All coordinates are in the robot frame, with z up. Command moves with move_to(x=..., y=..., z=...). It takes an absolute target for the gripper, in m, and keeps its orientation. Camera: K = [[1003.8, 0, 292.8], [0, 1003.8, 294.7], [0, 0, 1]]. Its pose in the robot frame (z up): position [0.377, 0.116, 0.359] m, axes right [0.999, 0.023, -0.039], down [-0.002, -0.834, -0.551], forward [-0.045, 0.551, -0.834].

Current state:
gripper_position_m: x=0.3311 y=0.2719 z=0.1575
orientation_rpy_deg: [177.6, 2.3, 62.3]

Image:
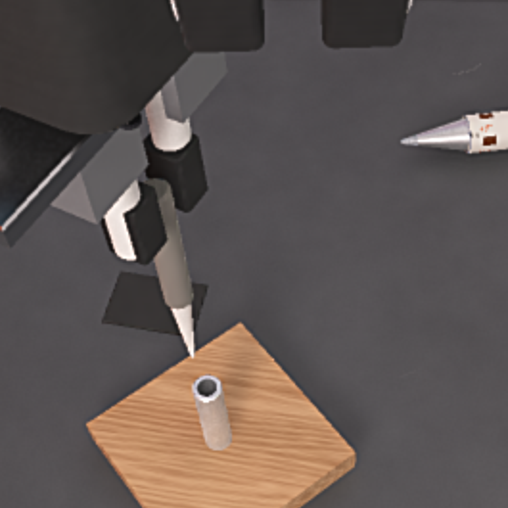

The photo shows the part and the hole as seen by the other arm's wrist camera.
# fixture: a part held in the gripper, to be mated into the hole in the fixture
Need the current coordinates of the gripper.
x=0.3311 y=0.2719 z=0.1575
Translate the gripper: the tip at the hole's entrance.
move_to(x=0.3327, y=0.2739, z=0.1318)
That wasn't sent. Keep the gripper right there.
move_to(x=0.3311, y=0.2719, z=0.1575)
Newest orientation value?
[177.6, 2.3, 62.3]
